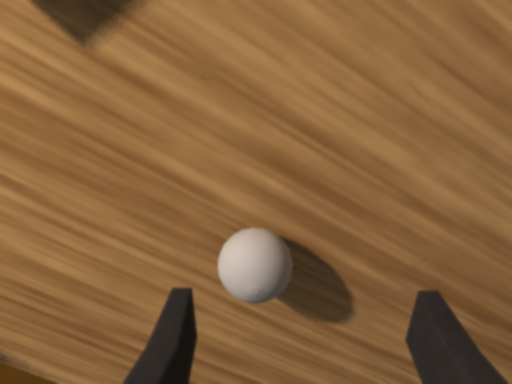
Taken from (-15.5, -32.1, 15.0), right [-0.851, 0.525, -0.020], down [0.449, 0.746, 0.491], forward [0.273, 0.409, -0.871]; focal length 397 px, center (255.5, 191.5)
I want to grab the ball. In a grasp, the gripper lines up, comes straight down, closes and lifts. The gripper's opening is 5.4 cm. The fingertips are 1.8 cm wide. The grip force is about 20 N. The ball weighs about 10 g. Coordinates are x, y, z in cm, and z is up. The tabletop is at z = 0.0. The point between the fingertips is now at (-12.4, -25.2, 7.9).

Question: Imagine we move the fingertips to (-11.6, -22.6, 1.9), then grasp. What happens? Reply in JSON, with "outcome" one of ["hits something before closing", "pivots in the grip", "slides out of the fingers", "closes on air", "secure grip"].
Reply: {"outcome": "hits something before closing"}

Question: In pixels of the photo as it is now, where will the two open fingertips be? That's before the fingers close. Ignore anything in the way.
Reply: (238, 249) and (369, 250)

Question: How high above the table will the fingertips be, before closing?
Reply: 1.9 cm
